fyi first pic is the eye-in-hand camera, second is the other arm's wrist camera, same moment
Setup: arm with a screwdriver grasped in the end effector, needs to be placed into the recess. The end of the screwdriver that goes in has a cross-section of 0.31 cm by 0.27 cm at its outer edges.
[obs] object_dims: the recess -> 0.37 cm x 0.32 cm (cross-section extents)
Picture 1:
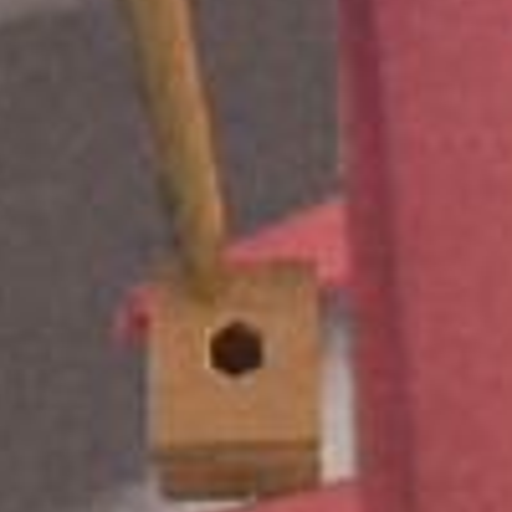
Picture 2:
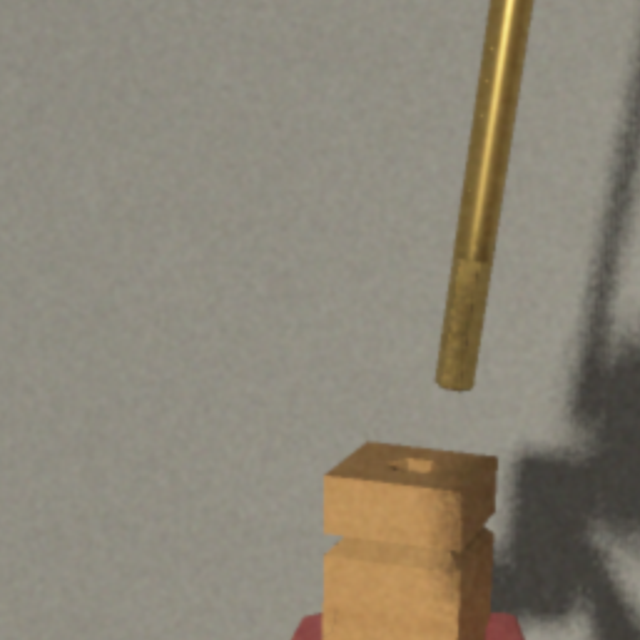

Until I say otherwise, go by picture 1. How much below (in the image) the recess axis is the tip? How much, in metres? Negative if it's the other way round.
-0.0026
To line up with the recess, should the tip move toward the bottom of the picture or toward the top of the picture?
Down
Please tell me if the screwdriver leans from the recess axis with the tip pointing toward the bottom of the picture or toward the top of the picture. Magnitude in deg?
6° down
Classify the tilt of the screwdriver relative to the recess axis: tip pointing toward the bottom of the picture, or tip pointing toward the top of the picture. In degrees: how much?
6° down
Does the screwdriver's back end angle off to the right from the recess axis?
No
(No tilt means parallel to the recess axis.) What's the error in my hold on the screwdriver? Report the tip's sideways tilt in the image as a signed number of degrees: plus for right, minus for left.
2°
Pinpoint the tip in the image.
(207, 284)
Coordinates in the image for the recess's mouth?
(233, 349)
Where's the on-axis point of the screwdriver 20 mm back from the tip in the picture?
(184, 166)
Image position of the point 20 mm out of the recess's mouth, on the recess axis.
(225, 275)
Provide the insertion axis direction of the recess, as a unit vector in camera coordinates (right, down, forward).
[0.02, 0.41, 0.91]
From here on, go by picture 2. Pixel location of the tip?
(453, 387)
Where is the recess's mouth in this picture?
(413, 465)
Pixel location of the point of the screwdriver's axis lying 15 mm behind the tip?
(483, 190)
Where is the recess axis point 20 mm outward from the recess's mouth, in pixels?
(421, 205)
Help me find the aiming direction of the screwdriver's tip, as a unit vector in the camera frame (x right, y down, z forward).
[-0.16, 0.91, 0.39]
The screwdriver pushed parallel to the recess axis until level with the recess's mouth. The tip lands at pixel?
(450, 464)
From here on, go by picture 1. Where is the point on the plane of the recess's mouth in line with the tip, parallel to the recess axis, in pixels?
(210, 307)
